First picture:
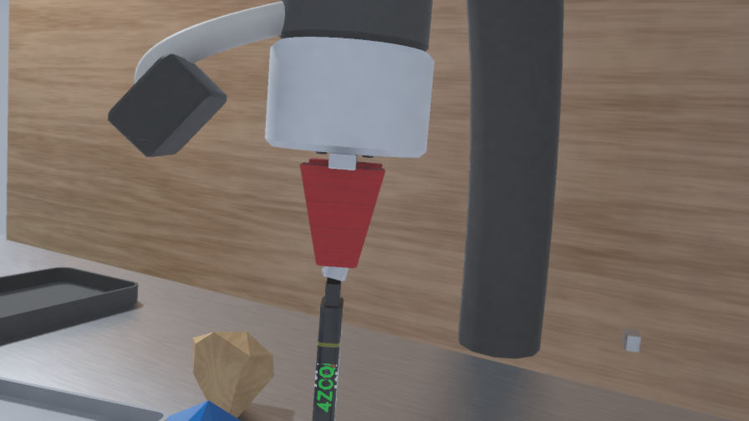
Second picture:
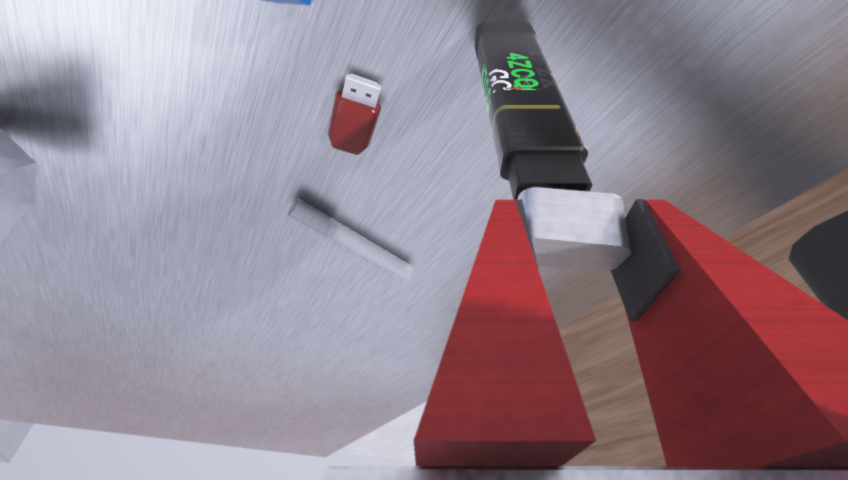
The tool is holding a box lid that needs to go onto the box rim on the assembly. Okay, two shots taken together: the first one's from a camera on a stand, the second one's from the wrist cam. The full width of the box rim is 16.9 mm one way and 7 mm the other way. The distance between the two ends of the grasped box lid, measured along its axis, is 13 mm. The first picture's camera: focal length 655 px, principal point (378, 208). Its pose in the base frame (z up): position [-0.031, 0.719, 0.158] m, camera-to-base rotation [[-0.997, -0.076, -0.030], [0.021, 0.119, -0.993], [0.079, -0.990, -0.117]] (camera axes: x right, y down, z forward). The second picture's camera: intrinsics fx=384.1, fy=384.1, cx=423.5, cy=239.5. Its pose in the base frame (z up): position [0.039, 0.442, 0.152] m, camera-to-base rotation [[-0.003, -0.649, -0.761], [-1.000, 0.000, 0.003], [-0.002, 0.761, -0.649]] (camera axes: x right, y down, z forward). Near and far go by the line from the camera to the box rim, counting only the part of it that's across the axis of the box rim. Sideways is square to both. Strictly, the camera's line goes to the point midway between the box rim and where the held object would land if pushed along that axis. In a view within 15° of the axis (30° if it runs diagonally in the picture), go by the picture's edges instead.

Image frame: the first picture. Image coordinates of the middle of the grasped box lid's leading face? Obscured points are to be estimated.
(334, 271)
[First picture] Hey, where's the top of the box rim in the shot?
(333, 280)
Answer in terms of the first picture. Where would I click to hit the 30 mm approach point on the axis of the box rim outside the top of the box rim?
(338, 218)
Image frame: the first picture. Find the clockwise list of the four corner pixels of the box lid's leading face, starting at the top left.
(324, 260), (347, 267), (345, 282), (320, 275)
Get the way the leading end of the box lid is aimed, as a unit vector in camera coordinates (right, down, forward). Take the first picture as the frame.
[-0.28, 0.93, 0.23]
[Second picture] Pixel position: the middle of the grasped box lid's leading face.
(566, 205)
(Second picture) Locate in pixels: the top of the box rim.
(552, 193)
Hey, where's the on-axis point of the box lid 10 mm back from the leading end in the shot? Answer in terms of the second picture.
(568, 244)
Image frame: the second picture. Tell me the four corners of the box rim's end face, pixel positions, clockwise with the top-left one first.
(518, 182), (593, 182), (584, 204), (512, 204)
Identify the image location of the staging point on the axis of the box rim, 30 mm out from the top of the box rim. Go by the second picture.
(587, 307)
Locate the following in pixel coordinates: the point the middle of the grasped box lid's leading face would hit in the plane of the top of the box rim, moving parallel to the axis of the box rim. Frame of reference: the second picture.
(561, 193)
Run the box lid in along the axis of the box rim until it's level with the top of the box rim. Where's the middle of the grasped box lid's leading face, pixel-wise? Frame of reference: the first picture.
(333, 279)
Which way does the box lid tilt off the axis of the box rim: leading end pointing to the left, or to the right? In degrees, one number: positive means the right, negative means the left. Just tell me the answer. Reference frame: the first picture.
-11
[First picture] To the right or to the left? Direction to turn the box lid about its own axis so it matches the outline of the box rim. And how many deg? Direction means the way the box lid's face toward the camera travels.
0 deg
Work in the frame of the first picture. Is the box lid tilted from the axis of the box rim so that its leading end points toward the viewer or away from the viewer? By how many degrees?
7 deg away
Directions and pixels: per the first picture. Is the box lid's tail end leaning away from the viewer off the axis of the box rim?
No
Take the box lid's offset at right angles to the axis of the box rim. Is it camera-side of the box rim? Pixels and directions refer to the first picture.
No.
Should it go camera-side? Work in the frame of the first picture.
Yes.
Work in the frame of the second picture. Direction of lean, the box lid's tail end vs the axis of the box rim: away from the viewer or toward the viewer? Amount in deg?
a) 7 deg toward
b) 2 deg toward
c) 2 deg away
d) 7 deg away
d
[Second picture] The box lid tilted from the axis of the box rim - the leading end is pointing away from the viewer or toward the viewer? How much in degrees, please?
7 deg toward
